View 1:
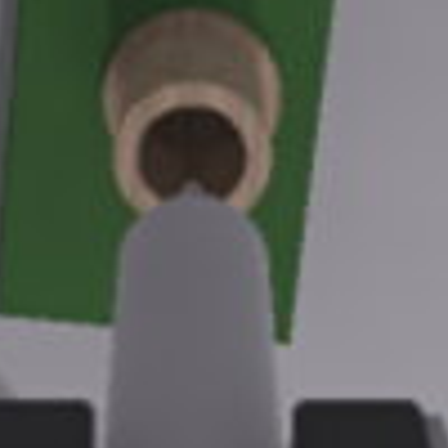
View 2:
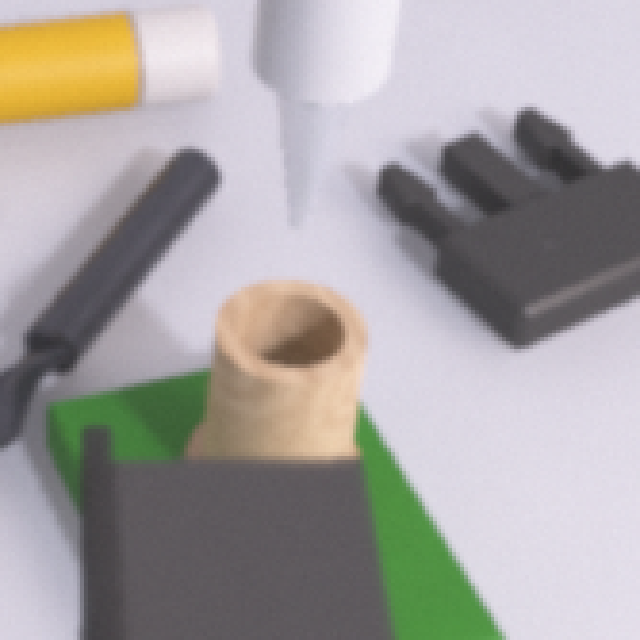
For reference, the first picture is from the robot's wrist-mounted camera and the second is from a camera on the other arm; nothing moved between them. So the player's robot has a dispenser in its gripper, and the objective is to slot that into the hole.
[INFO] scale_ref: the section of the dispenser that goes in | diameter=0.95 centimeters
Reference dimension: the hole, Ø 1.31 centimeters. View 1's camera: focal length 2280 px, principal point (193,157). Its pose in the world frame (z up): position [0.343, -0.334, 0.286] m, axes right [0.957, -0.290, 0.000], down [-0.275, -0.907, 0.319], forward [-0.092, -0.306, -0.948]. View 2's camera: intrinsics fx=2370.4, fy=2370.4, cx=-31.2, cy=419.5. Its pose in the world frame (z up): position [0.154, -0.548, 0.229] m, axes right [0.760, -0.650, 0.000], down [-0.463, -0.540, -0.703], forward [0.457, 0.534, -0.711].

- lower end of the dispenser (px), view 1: (193,189)
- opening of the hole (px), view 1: (192,157)
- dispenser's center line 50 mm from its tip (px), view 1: (193,375)
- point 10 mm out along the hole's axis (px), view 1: (192,186)
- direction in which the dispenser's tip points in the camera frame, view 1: [0.00, -0.32, 0.95]
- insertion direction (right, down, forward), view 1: [0.00, -0.32, 0.95]
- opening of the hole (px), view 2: (291,330)
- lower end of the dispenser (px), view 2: (298,223)
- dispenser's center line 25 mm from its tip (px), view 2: (321,47)
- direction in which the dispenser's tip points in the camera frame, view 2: [0.00, 0.70, 0.71]
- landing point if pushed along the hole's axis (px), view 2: (285,321)
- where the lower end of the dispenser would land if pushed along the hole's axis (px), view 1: (192,145)
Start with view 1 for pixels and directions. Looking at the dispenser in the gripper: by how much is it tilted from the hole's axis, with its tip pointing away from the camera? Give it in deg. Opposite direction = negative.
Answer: 0
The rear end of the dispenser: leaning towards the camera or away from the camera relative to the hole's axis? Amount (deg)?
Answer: 0 degrees
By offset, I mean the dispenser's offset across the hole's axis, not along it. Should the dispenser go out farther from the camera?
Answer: Yes
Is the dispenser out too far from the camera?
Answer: No
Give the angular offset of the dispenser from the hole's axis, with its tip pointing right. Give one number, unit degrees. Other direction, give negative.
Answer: 0
